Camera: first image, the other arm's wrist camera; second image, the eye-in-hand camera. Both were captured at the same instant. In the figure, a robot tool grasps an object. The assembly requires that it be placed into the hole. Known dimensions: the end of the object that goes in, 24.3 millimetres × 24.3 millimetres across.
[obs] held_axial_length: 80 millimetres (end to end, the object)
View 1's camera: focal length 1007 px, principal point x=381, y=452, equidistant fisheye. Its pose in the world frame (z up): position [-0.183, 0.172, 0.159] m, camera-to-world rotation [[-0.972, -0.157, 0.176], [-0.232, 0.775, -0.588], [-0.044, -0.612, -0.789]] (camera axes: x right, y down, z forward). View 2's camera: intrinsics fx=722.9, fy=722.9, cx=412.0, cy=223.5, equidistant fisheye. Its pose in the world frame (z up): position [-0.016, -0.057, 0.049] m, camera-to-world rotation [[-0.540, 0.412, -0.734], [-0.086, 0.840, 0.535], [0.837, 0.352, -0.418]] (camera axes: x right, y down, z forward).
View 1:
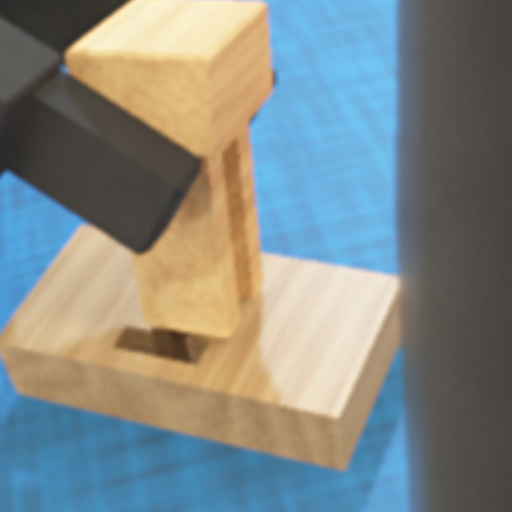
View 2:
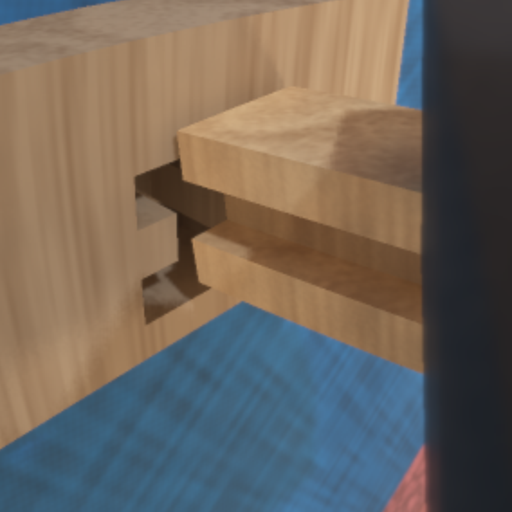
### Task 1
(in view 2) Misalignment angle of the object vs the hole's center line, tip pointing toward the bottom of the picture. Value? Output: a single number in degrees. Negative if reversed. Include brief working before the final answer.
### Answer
Tip at x=239, y=179
30 mm back along its center line: x=400, y=226
If it were straight, that would be at x=398, y=250
The difference has a component of 21.8 px toward the top of the picture
At about 7.42 px/mm, that's 21.8 / 7.42 = 2.9 mm
Its rear end leans asin(2.9 / 30) = 6° that way, so its tip points toward the bottom of the picture
Answer: 6
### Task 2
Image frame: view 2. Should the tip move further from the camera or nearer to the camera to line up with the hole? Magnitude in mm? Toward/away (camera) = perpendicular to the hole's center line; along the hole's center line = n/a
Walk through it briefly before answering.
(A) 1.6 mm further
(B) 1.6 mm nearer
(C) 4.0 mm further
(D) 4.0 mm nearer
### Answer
View 2: tip at x=239, y=179, hole at x=202, y=225
View 1: tip at x=205, y=306, hole at x=174, y=322
Let g be the gap along the axis, d the offset away from view 2's camera, and s the offset downward in view 2
s ≈ -9.0 mm
In view 2 it looks 1.9 mm out along the axis: 0.77 g + 0.64 d + 0.03 s = 1.9
In view 1 it looks 1.8 mm out along the axis: 0.73 g - 0.65 d - 0.19 s = 1.8
Solving: g = 1.5 mm, d = 1.6 mm
Answer: B
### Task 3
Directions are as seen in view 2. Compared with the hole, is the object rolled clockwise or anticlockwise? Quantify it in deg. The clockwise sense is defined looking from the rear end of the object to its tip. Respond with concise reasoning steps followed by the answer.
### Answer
Across its tip, its midline runs from x=233, y=112 to x=246, y=241
Matched to the hole, that would run from x=235, y=112 to x=244, y=242
So it's rolled about 3° anticlockwise
Answer: 3° anticlockwise
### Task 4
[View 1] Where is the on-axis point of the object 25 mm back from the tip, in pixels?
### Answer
x=194, y=227
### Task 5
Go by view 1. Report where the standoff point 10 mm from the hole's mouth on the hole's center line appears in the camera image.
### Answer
x=167, y=295
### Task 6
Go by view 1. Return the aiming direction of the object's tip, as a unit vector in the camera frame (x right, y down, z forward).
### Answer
[0.01, 0.70, 0.71]
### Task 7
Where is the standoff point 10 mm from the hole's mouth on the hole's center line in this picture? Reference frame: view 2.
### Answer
x=248, y=249
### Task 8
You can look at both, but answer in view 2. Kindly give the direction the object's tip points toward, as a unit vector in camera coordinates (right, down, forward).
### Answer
[-0.85, -0.24, 0.47]
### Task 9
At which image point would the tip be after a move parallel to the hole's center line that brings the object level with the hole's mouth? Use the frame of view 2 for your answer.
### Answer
x=232, y=176
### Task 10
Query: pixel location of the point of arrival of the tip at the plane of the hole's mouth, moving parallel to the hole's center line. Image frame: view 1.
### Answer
x=206, y=311
